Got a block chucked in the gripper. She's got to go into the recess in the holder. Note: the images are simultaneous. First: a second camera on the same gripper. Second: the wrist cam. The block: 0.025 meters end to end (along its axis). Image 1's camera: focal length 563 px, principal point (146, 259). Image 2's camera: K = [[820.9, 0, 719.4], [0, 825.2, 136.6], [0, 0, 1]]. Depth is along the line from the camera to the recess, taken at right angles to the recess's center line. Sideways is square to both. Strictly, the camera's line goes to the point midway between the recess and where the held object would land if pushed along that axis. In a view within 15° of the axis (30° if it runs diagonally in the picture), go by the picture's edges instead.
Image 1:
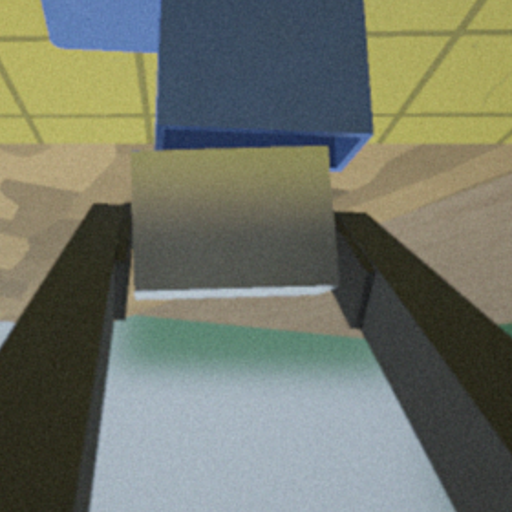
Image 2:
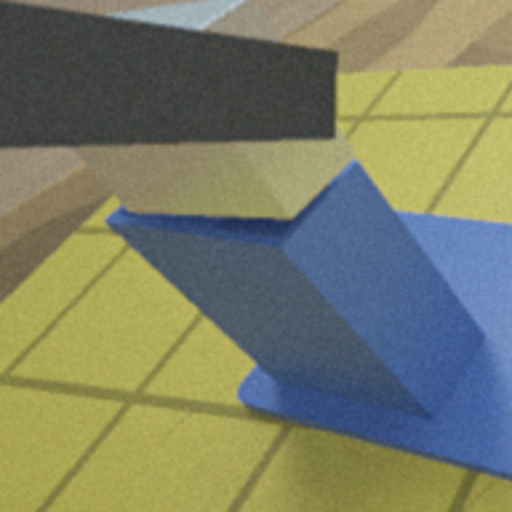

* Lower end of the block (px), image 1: (224, 160)
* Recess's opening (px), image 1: (255, 150)
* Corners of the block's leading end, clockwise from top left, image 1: (130, 151), (327, 145), (307, 169), (132, 174)
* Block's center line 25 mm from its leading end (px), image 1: (231, 291)
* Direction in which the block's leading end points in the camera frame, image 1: [-0.03, -0.99, 0.17]
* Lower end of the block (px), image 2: (240, 184)
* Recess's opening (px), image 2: (227, 191)
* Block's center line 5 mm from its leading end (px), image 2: (219, 157)
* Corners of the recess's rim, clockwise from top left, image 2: (117, 214), (184, 152), (344, 166), (280, 237)
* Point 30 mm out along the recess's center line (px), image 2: (79, 25)
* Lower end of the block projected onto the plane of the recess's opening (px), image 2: (252, 198)
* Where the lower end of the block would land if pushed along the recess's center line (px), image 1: (224, 146)

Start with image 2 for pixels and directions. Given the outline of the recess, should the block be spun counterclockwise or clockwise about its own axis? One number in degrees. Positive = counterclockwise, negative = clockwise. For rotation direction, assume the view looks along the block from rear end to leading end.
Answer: -1

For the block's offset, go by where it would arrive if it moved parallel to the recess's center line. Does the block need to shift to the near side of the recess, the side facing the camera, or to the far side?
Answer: far

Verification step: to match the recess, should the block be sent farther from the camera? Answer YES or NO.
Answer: YES

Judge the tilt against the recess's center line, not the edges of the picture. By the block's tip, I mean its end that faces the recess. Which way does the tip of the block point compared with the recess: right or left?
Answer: Left

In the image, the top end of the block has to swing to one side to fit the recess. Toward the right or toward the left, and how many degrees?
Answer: Toward the left, 3°

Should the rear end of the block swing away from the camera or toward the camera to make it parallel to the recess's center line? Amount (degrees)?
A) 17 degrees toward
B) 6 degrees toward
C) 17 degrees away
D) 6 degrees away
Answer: B

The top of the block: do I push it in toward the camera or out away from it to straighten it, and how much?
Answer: In toward the camera, 6 degrees
